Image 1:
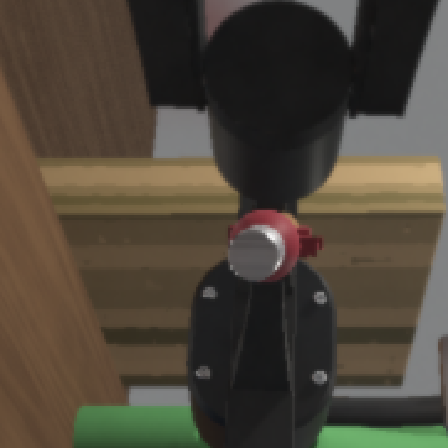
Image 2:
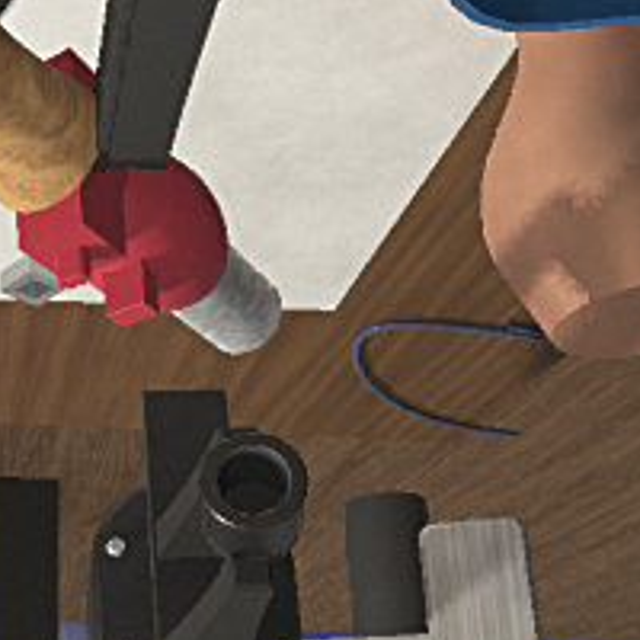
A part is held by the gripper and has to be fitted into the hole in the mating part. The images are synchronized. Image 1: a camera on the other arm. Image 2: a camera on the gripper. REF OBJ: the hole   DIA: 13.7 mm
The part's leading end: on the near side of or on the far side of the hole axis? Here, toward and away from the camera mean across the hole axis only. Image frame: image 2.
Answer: far side

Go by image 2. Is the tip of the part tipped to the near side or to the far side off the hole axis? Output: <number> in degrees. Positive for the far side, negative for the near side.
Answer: 7

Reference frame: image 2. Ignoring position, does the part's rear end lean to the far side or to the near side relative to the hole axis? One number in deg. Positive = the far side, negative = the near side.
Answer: -7

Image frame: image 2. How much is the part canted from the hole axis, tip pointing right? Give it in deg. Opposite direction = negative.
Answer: 24

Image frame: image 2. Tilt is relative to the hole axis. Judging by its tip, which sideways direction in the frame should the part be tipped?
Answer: Left

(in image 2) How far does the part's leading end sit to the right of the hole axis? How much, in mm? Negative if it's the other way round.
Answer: -1.9

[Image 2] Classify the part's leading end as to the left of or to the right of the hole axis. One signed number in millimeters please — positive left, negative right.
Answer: 1.9
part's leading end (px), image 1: [253, 255]
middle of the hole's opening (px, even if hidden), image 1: [275, 146]
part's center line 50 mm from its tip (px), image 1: [269, 241]
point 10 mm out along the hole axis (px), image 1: [274, 172]
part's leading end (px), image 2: [245, 316]
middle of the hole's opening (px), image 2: [253, 479]
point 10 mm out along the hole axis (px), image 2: [253, 460]
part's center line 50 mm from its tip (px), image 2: [68, 167]
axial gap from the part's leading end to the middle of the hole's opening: 56.8 mm
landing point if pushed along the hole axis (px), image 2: [243, 460]
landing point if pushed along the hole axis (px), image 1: [250, 136]

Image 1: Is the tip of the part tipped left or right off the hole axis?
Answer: left

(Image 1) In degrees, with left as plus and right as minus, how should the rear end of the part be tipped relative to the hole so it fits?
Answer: +5°
